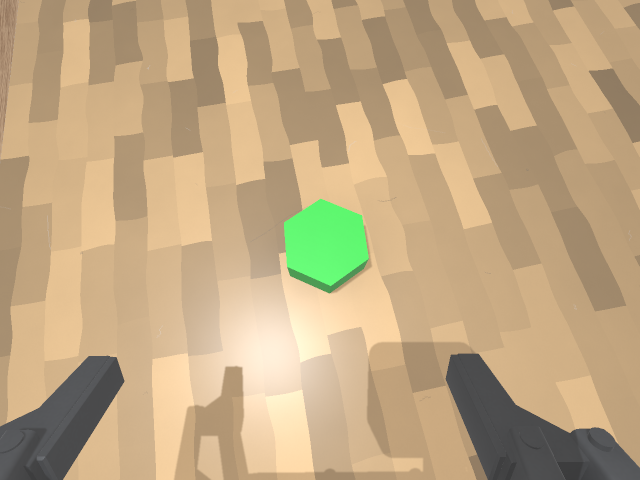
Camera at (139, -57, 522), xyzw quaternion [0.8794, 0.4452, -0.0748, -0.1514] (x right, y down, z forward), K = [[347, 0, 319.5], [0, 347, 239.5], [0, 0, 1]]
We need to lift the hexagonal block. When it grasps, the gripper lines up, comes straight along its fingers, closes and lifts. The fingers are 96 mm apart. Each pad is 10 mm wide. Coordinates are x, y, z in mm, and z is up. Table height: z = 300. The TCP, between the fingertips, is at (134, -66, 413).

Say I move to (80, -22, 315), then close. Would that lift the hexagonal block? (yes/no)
yes

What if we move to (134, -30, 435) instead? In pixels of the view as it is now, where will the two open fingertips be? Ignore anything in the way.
(204, 282) and (576, 280)

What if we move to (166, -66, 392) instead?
(199, 450) and (491, 448)

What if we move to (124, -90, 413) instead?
(27, 392) and (361, 390)

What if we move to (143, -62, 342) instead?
(216, 377) and (414, 376)

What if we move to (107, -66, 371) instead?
(147, 313) and (370, 312)

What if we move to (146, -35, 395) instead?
(243, 341) and (515, 340)

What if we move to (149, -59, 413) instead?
(166, 399) and (501, 397)

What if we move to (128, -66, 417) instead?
(106, 351) and (437, 349)
